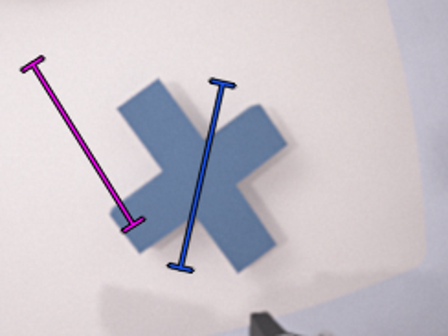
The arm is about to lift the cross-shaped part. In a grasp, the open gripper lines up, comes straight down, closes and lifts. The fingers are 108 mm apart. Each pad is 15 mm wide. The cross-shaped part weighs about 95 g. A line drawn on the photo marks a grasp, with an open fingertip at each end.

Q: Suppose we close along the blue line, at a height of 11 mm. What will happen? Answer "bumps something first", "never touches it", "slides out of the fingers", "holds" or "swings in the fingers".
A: holds
